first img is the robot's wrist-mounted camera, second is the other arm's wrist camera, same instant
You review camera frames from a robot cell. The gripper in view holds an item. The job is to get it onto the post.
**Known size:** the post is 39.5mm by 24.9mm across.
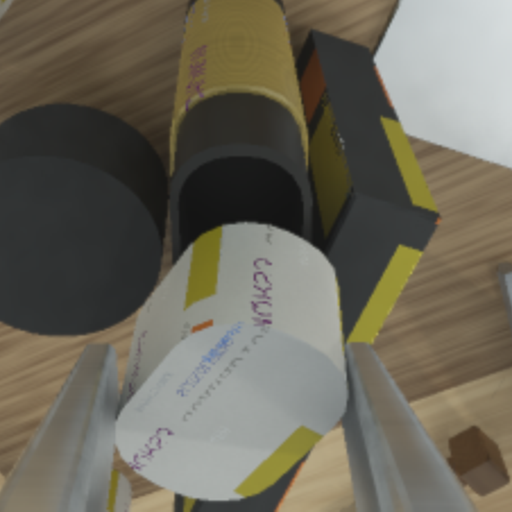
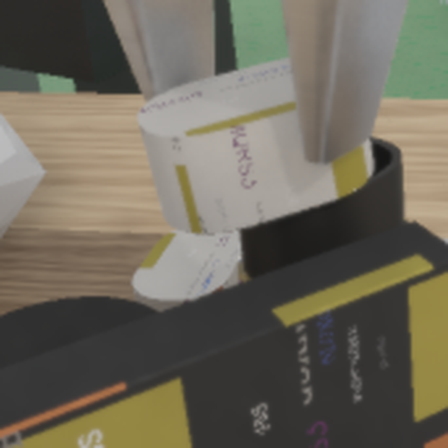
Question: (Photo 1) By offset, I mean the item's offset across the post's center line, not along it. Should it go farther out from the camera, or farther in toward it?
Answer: Farther in toward the camera, 14 mm.
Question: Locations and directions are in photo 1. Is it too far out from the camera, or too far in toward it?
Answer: Too far out from the camera, 14 mm.
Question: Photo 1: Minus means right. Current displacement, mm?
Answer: 2 mm
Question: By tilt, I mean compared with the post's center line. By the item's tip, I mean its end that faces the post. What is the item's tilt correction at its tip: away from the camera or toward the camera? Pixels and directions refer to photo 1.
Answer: The tip needs 4° away from the camera.
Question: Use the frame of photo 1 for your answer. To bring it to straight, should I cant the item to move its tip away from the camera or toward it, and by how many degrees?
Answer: Tip away from the camera, 4°
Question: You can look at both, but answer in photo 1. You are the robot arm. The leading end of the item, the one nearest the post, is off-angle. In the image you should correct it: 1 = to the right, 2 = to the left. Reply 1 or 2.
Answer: 2
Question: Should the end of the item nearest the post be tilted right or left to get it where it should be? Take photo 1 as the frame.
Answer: left
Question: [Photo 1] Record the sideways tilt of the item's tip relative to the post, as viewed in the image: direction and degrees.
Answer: Right, 4°
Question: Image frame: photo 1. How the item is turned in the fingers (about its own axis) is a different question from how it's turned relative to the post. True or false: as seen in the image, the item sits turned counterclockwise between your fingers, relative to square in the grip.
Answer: False
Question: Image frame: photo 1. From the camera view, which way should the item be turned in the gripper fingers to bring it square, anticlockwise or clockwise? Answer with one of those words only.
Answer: anticlockwise
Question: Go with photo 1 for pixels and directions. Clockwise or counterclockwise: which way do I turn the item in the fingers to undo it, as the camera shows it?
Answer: counterclockwise
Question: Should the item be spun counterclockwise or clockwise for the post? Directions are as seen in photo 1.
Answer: Counterclockwise
